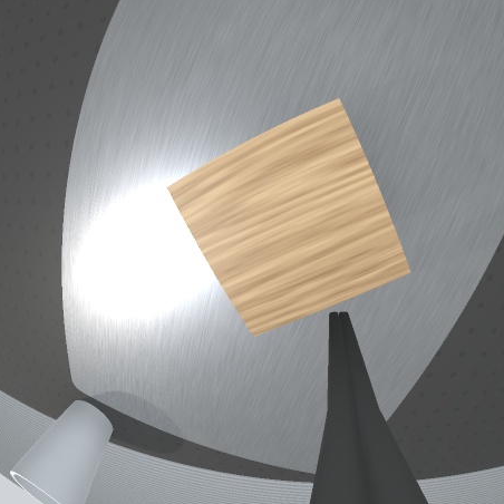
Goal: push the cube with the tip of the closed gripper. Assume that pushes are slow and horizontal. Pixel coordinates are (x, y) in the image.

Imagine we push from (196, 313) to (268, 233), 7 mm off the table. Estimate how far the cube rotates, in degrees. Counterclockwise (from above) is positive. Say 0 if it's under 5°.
0
